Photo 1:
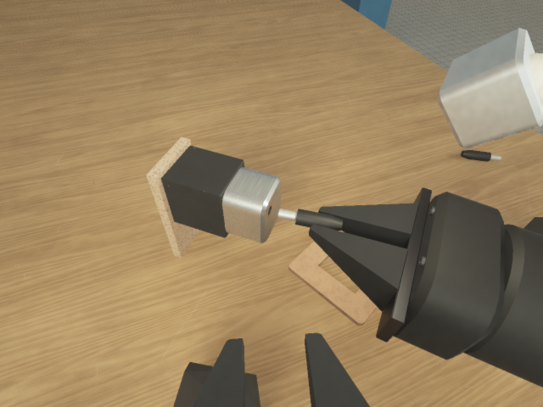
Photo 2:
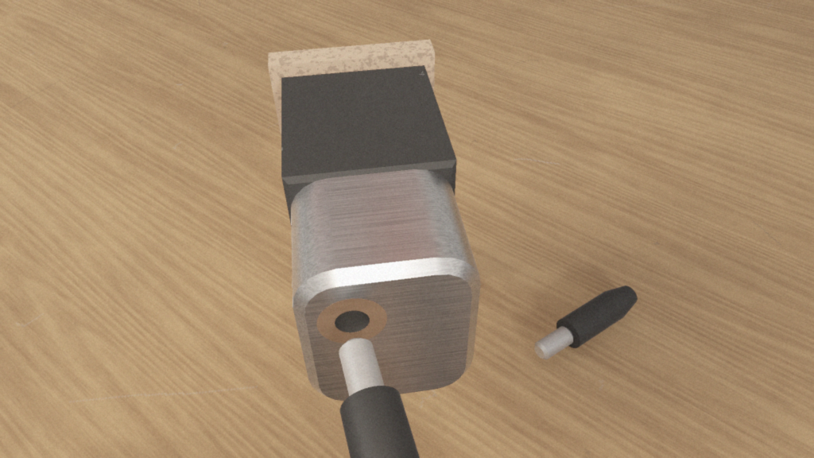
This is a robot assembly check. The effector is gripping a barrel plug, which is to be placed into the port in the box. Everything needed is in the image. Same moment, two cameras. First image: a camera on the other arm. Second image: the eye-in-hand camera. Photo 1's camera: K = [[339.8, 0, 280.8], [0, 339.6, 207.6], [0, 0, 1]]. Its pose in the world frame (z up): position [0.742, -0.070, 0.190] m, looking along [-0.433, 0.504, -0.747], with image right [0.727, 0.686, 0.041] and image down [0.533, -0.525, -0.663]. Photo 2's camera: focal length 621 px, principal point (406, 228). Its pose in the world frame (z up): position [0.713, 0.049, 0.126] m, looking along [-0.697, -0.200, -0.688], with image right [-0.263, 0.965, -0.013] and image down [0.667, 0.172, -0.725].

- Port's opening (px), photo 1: (269, 210)
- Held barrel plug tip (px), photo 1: (277, 212)
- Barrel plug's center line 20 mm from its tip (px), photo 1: (312, 219)
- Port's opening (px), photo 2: (352, 321)
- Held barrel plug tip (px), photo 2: (354, 345)
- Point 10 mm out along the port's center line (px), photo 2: (357, 372)
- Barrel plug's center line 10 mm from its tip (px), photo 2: (368, 398)
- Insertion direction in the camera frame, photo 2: [-0.15, -0.68, 0.72]
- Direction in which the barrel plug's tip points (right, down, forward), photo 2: [-0.27, -0.66, 0.70]
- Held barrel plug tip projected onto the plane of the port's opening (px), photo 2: (352, 321)
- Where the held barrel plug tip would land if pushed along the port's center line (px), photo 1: (269, 210)

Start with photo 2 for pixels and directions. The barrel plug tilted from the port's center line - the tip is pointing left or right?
Left

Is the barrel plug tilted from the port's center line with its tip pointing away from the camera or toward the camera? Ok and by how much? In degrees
0.2° toward

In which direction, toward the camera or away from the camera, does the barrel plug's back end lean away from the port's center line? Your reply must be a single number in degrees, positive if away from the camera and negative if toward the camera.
0.2

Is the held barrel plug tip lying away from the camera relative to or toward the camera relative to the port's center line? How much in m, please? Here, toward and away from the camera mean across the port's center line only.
0.0001 m toward
